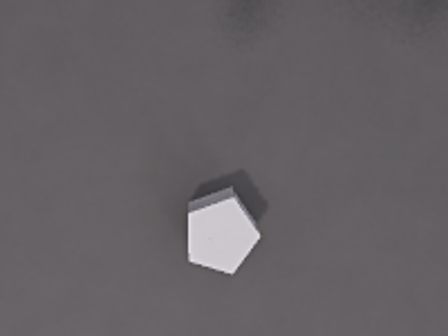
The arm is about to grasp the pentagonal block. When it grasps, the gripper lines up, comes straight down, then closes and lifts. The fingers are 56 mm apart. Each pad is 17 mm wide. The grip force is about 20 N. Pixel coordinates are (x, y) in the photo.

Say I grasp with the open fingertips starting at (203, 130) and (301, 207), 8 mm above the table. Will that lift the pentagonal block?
No
